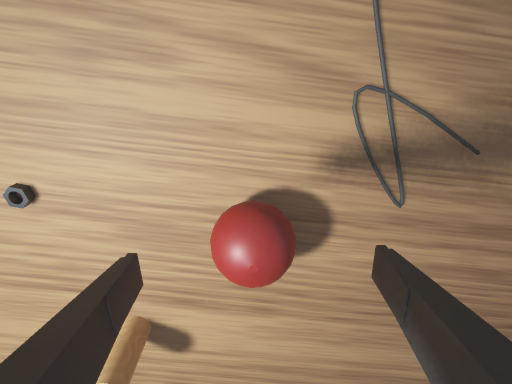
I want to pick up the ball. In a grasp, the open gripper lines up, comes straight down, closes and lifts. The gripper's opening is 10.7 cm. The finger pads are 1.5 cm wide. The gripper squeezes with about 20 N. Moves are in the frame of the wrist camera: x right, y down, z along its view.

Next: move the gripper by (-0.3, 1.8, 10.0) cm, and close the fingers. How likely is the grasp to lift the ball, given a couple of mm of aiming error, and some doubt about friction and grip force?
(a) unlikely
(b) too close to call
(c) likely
b
